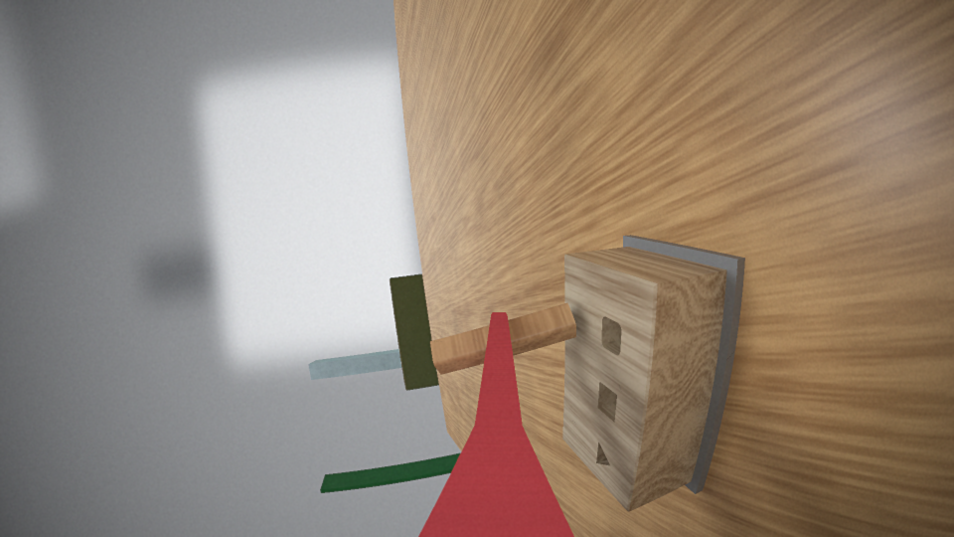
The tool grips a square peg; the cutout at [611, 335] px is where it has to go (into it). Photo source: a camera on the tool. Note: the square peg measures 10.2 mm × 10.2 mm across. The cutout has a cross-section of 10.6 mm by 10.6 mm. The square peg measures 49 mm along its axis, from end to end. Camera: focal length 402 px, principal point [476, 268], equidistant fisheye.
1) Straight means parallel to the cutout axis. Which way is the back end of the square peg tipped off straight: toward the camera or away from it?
The back end is tipped away from the camera.

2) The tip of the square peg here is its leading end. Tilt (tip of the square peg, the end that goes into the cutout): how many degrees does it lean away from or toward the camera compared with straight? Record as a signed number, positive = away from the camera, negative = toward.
-19°

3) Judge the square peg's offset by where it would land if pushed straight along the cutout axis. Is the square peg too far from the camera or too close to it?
Too far from the camera, by 18.8 mm.

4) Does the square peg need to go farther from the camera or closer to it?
Closer to the camera, by 18.8 mm.

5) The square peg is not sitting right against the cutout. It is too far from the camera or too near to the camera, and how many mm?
Too far from the camera, by 18.8 mm.

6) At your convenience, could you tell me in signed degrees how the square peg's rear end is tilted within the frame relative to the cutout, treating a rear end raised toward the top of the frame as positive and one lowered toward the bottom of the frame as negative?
-5°

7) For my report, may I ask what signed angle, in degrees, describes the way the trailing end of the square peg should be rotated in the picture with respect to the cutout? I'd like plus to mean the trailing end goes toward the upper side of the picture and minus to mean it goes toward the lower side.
+5°

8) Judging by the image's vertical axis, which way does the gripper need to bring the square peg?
Down
